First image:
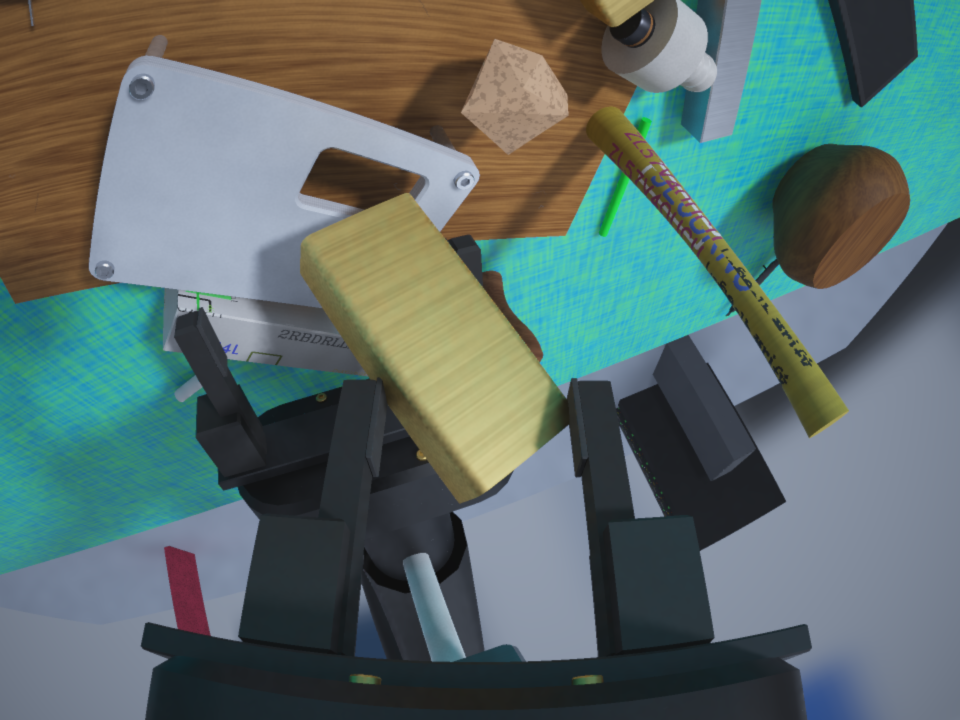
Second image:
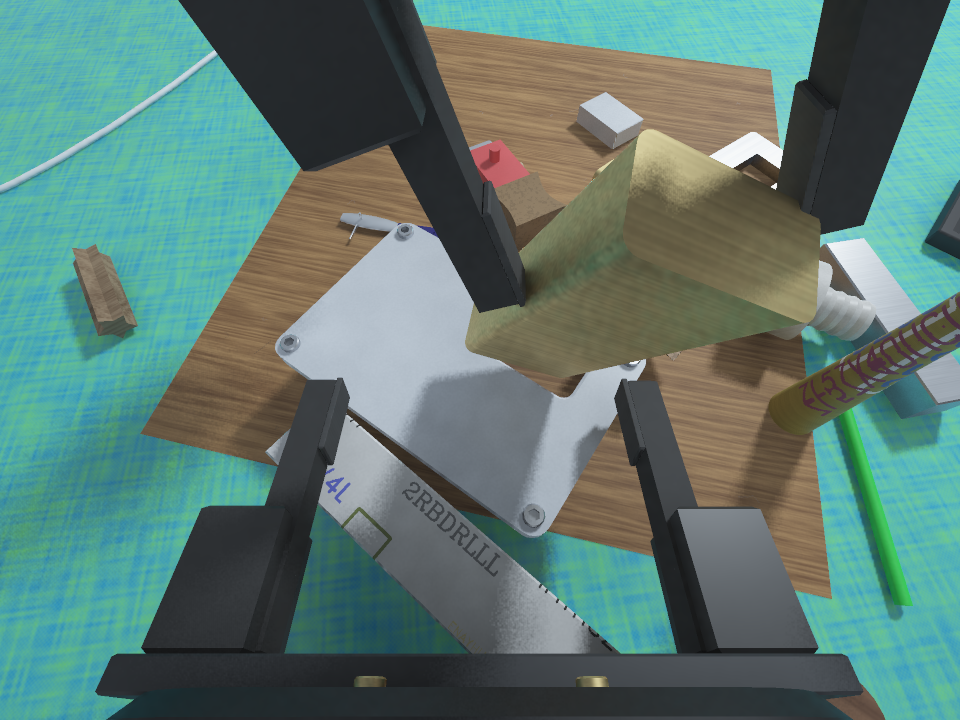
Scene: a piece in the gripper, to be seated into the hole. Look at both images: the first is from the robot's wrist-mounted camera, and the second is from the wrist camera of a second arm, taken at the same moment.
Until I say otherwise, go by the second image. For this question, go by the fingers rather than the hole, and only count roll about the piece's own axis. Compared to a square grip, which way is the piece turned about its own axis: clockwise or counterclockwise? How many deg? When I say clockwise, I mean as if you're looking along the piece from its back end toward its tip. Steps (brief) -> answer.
Across its tip, its midline runs from (517, 365) to (529, 305)
Square in the fingers, that would run from (528, 366) to (518, 303)
So it's rolled about 23° clockwise
Answer: clockwise, 23°

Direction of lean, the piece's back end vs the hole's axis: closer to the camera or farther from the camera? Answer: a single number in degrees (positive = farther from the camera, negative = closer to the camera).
-14

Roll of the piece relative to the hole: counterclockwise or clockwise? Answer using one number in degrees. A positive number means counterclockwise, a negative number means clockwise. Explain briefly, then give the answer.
Across its tip, its midline runs from (517, 365) to (529, 305)
Matched to the hole, that would run from (505, 359) to (540, 311)
So it's rolled about 25° counterclockwise
Answer: 25

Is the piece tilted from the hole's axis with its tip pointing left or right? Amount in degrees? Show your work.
Tip at (523, 334)
50 mm back along its center line: (618, 286)
If it were straight, that would be at (542, 216)
The difference has a component of 87.8 px right
At about 4.79 px/mm, that's 87.8 / 4.79 = 18.3 mm
Its back end leans asin(18.3 / 50) = 21° that way, so its tip points left
Answer: left, 21°

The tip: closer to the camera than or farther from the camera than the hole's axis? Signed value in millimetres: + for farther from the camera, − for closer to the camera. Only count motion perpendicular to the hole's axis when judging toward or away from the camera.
-4.0

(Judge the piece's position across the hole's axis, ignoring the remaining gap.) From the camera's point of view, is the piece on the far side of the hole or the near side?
The near side
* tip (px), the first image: (354, 233)
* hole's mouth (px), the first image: (363, 191)
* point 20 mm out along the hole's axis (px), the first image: (377, 234)
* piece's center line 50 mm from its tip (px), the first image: (456, 374)
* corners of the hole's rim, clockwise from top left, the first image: (324, 147), (430, 180), (397, 229), (294, 204)
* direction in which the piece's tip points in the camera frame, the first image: [-0.59, -0.80, 0.11]
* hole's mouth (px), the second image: (536, 349)
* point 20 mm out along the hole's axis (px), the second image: (543, 317)
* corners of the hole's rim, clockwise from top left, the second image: (509, 303), (598, 353), (567, 400), (476, 344)
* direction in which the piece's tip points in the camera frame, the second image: [-0.31, 0.14, 0.94]
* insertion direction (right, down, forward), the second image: [0.00, 0.45, 0.89]
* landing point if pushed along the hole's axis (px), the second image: (520, 356)
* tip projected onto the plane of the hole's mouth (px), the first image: (346, 202)
